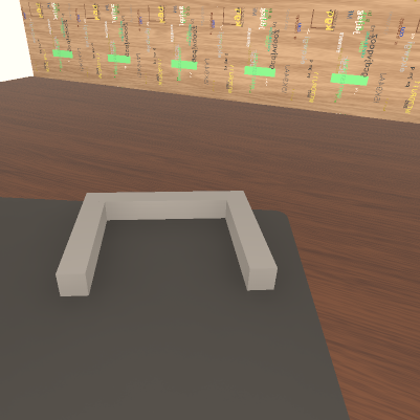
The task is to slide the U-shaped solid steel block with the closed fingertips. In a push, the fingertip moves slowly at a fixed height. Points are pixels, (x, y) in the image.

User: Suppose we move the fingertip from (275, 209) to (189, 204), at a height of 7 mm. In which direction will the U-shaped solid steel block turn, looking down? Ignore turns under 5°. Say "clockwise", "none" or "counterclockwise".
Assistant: counterclockwise
